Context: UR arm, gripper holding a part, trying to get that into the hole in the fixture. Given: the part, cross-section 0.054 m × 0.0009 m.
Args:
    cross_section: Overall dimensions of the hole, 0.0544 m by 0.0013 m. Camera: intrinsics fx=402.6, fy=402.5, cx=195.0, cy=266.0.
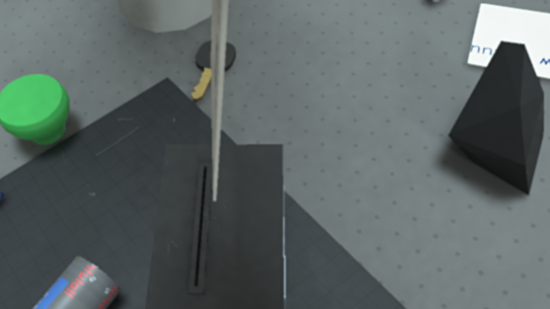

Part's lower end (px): (213,125)
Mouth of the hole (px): (201,222)
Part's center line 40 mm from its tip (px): (216,18)
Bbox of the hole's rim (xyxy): [194, 168, 206, 284]
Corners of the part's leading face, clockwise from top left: (210,62), (213,61), (216,196), (213,196)
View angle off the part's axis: 36 degrees
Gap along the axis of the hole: 36.9 mm
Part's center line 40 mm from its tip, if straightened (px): (203,4)
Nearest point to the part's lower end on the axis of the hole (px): (191,164)
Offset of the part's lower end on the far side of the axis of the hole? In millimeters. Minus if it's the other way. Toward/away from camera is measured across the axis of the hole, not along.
14.1
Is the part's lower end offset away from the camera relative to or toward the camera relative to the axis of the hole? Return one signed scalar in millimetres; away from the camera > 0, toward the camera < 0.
14.1
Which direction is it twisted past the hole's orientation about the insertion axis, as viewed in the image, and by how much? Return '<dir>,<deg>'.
counterclockwise,4
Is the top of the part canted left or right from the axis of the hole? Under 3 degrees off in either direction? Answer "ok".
Right
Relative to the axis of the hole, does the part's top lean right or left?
Right
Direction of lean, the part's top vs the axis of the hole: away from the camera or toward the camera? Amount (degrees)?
Toward, 7 degrees
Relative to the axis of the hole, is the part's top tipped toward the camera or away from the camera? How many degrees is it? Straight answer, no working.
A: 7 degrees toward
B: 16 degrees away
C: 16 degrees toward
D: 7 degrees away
A
